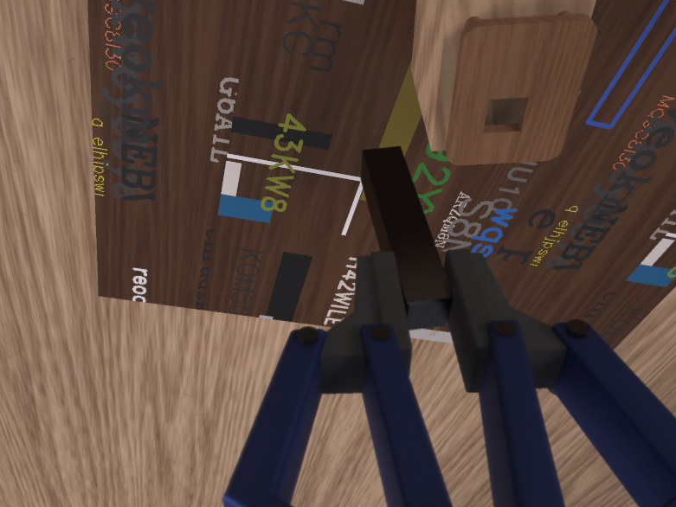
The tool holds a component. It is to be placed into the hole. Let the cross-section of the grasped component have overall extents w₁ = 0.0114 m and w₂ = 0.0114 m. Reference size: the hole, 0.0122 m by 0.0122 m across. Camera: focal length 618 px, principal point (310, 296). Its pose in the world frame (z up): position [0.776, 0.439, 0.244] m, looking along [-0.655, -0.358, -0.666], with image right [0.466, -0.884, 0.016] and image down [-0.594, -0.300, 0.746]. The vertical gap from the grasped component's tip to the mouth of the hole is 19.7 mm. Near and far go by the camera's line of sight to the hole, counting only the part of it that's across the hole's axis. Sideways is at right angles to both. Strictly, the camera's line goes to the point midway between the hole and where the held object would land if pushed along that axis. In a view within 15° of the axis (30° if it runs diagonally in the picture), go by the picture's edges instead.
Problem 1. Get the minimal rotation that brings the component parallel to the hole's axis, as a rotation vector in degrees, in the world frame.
[-8, 0, 0]

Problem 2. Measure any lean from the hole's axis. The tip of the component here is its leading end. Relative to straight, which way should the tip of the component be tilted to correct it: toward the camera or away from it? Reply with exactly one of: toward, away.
away

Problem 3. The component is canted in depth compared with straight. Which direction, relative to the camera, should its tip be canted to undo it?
Away from the camera

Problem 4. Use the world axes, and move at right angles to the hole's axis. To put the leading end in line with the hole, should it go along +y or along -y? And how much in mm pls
35.4 mm -y

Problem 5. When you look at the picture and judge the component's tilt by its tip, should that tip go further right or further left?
The tip should go further right.

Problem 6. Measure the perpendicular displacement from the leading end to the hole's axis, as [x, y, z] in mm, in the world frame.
[22.2, -35.4, 0.0]

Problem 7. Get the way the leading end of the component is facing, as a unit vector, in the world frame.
[0.00, 0.13, -0.99]

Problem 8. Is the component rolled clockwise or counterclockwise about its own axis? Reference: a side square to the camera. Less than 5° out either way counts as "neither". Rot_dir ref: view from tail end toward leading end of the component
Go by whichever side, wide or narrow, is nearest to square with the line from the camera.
Clockwise

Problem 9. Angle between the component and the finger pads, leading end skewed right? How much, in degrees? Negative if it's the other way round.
-6.8
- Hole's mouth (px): (505, 115)
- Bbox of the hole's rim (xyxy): [483, 97, 528, 133]
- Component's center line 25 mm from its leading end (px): (397, 220)
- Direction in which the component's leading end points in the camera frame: [-0.13, -0.78, 0.61]
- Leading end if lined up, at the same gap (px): (520, 152)
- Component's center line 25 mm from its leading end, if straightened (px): (388, 216)
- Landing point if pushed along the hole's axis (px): (374, 125)
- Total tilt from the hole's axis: 7.5°
